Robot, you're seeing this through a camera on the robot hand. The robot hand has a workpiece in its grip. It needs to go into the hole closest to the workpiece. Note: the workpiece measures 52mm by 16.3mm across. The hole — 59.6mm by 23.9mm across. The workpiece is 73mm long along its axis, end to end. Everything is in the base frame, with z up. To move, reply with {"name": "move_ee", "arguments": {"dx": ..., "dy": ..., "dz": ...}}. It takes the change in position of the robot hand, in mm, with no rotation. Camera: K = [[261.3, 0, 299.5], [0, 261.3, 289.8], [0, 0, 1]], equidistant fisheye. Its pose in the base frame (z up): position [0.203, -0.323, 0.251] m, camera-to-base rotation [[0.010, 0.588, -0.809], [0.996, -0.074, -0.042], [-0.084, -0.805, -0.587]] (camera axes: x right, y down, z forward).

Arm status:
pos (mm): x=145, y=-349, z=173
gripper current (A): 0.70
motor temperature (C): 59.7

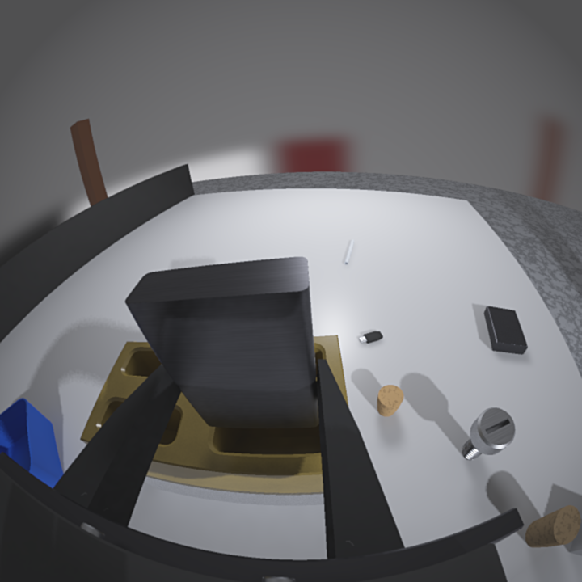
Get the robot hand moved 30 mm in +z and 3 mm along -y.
{"name": "move_ee", "arguments": {"dx": 0, "dy": -3, "dz": 30}}
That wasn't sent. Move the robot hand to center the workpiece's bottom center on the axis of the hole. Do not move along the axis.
{"name": "move_ee", "arguments": {"dx": 3, "dy": 1, "dz": 0}}
